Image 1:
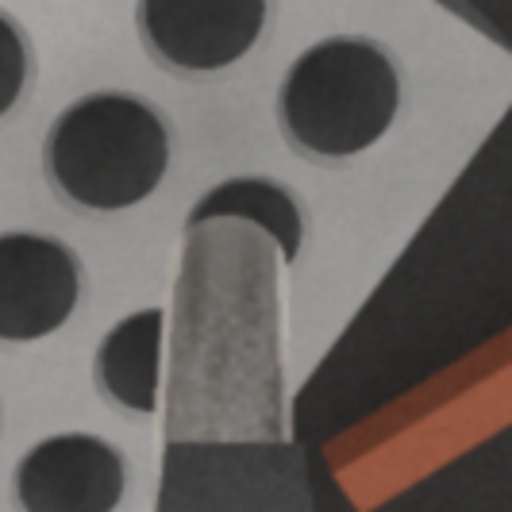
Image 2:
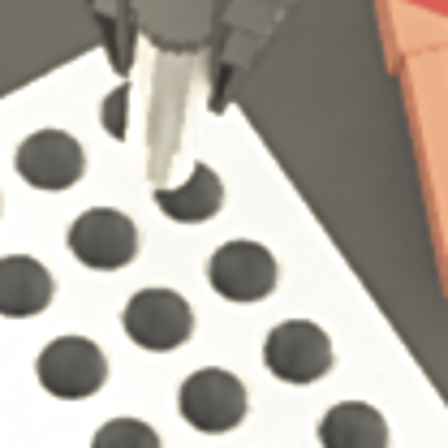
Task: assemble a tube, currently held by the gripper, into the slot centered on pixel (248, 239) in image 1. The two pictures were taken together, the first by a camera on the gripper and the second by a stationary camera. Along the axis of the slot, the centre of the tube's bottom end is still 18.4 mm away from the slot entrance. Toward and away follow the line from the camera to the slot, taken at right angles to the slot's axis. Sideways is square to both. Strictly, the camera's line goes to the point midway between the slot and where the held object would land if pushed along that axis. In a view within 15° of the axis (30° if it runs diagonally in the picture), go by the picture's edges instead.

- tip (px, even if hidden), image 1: (226, 267)
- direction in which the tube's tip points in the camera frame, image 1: [0.02, -0.56, 0.83]
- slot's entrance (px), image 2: (189, 187)
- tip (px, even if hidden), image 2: (160, 157)
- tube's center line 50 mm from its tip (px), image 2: (172, 69)
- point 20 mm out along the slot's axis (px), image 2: (200, 137)
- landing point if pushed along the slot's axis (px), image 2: (151, 203)
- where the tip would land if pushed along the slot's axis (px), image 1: (197, 198)
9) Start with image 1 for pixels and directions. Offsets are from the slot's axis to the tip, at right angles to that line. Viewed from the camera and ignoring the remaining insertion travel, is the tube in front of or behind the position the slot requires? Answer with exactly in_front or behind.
in_front
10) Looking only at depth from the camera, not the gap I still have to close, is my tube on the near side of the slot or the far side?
It's on the near side.
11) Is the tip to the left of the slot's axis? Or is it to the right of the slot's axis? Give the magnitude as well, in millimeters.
left, 3.2 mm
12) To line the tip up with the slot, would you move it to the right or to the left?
right
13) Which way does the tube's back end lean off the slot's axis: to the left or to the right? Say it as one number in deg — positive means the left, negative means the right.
10.1
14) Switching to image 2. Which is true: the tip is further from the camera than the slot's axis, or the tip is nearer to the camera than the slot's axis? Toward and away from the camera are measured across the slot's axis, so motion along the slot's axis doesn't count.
nearer
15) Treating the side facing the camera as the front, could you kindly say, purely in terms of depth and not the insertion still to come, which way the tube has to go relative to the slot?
Toward the back
